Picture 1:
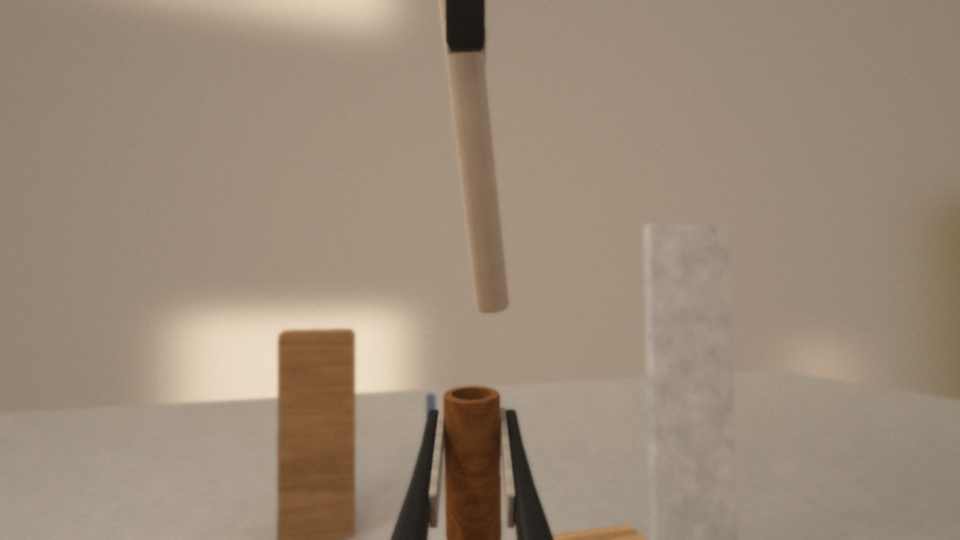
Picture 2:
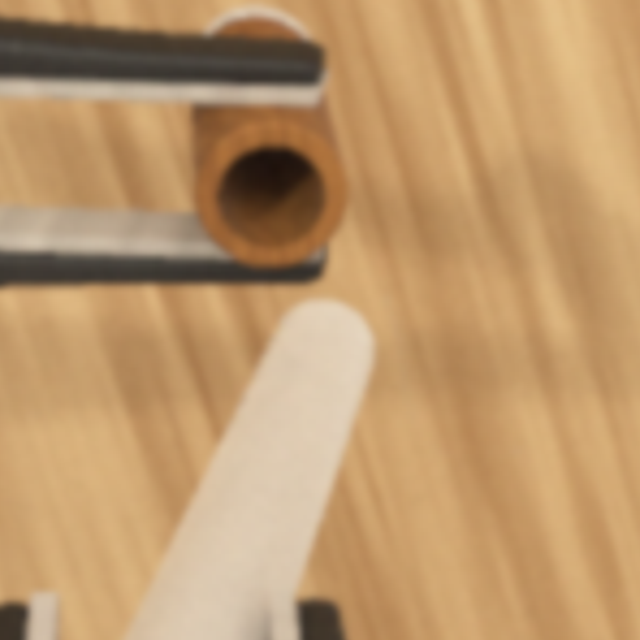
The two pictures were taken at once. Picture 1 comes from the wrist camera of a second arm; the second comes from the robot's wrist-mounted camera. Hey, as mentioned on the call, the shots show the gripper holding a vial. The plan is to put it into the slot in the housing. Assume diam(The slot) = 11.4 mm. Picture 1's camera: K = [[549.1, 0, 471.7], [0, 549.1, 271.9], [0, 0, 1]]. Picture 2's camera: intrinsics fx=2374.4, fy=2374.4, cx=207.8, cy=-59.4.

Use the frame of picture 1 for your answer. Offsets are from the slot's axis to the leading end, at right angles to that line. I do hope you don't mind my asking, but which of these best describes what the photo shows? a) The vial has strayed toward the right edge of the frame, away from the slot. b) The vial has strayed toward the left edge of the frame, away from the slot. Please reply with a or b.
a
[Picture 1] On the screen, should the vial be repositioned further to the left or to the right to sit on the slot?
It should be repositioned further to the left.
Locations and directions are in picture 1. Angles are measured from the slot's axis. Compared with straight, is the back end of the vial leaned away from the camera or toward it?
Toward the camera
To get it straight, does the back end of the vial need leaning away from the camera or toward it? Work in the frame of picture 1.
Away from the camera
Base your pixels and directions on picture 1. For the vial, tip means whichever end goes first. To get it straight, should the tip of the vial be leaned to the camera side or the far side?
Lean it 11° to the camera side.
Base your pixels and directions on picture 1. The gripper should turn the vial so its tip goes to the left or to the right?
So the tip goes to the left.
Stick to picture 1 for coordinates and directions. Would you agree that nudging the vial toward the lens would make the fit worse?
No
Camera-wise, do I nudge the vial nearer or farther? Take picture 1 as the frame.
nearer
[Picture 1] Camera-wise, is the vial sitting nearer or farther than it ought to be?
farther
